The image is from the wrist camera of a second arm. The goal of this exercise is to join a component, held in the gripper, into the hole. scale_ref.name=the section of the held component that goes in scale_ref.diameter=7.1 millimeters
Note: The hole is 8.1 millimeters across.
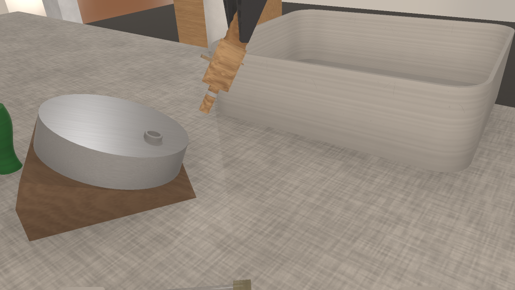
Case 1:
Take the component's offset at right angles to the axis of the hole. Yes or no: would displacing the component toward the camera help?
Yes
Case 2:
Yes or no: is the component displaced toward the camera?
No
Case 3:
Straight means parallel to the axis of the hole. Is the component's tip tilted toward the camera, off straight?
Yes.
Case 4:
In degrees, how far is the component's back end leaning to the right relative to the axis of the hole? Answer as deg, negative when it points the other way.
8
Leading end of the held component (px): (203, 111)
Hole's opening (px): (154, 133)
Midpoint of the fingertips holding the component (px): (238, 37)
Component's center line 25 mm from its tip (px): (219, 77)
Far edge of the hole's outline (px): (155, 131)
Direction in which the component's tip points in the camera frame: [-0.43, 0.88, 0.17]
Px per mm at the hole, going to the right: 1.7
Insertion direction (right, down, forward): [-0.33, 0.89, 0.33]
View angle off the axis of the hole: 67°
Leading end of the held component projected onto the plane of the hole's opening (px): (196, 136)
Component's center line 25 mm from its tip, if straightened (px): (214, 75)
